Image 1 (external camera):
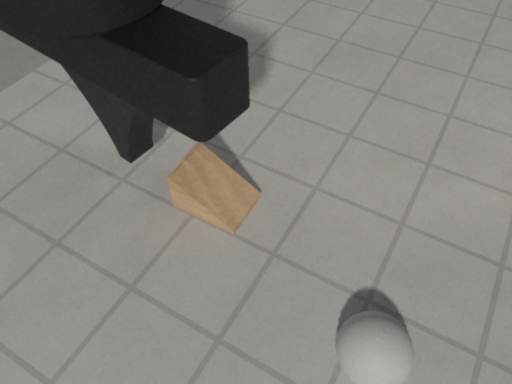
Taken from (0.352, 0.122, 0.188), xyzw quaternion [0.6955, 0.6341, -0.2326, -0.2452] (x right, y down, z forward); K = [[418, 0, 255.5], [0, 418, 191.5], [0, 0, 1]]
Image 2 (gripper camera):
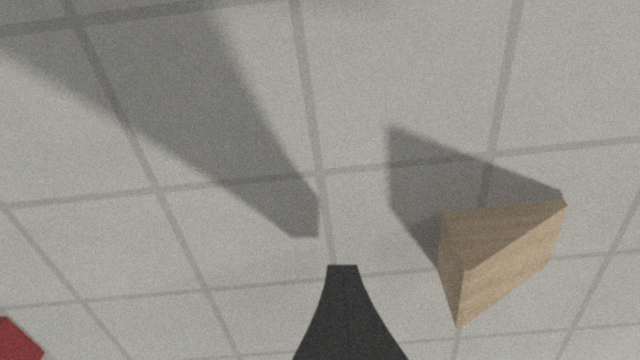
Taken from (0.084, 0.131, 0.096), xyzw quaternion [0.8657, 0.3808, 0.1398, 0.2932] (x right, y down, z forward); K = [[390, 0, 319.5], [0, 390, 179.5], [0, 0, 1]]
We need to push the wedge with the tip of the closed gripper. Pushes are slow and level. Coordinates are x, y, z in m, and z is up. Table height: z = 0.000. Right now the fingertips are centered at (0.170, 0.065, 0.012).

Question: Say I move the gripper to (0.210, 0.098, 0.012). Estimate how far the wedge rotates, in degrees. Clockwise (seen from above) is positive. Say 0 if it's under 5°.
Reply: -27
